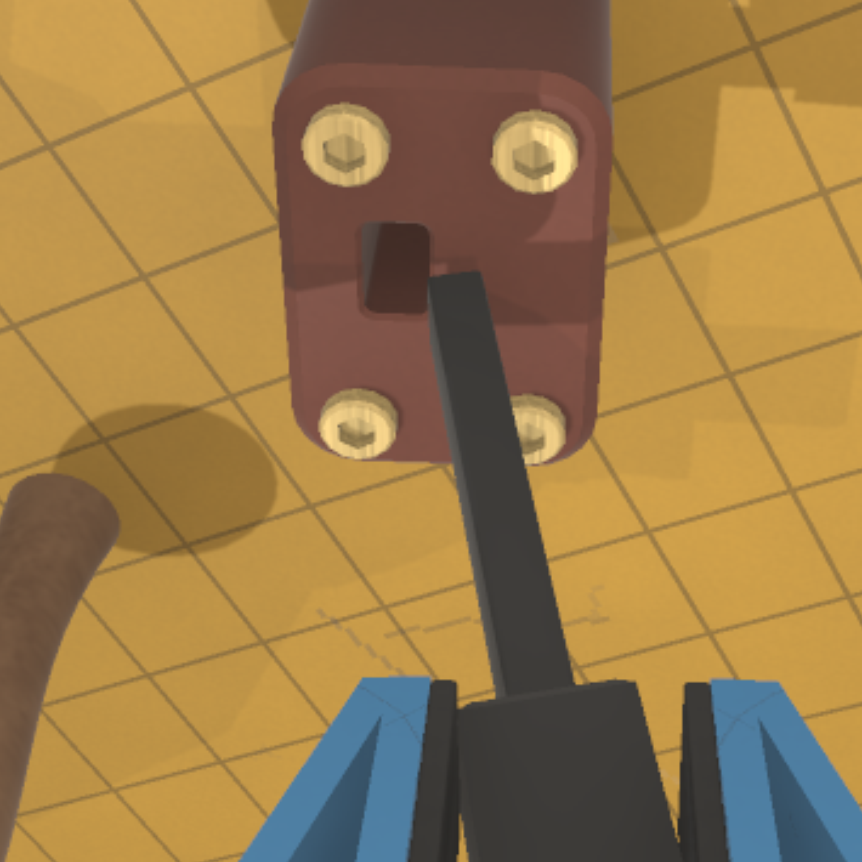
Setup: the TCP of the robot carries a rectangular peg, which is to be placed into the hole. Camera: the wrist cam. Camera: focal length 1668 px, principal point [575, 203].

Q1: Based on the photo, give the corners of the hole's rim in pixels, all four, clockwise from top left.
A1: [360, 224], [428, 227], [429, 318], [363, 315]

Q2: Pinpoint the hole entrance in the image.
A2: [395, 272]

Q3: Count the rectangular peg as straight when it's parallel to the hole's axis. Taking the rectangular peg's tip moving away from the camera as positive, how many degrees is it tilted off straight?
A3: -6.4°

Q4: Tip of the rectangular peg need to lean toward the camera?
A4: No

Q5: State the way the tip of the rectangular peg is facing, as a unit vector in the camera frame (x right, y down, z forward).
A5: [-0.20, -0.65, 0.74]

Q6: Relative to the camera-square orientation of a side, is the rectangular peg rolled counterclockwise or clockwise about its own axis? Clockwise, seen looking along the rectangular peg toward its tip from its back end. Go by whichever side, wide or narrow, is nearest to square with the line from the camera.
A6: Clockwise

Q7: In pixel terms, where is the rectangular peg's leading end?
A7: [455, 309]

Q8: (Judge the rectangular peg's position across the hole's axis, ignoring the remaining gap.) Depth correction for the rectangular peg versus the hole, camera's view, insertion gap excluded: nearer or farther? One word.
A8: nearer

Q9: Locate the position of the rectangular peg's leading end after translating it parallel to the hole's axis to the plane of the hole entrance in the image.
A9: [458, 289]

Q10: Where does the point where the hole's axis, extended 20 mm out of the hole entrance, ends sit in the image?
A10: [364, 453]

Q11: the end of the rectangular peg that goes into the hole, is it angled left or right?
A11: left

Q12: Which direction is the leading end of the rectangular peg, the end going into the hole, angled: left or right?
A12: left

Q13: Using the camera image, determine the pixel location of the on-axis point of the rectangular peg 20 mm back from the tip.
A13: [500, 525]

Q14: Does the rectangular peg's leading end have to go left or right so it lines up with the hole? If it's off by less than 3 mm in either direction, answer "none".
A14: Left

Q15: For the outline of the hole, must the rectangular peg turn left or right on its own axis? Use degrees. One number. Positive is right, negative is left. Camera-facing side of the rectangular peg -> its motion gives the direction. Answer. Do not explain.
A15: 1.7

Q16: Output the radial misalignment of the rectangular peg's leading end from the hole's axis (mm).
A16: 4.8
